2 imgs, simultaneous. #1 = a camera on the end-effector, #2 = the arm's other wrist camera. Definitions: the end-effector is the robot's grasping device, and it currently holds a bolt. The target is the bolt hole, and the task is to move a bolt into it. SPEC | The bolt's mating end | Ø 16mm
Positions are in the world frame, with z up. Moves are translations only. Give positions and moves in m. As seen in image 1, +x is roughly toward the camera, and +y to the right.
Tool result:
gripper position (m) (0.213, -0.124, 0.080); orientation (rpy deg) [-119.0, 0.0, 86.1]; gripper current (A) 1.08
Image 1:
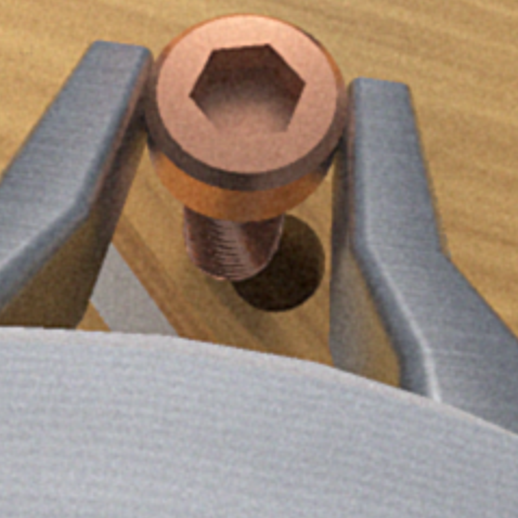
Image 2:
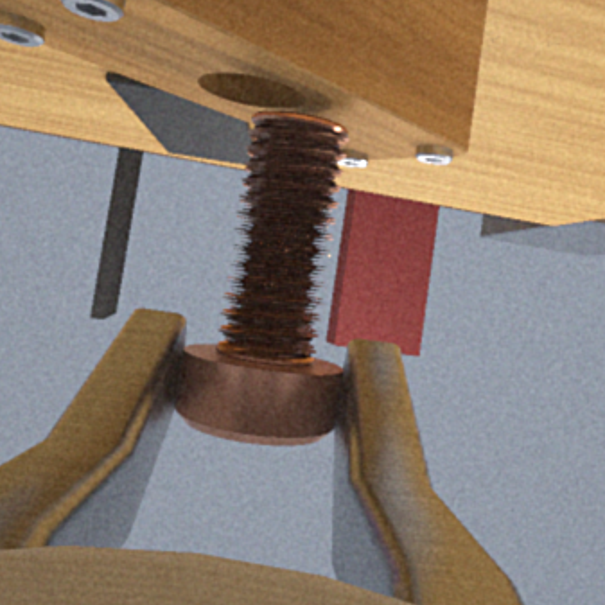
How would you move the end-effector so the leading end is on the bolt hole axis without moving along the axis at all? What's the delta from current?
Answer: (0.003, 0.008, 0.000)
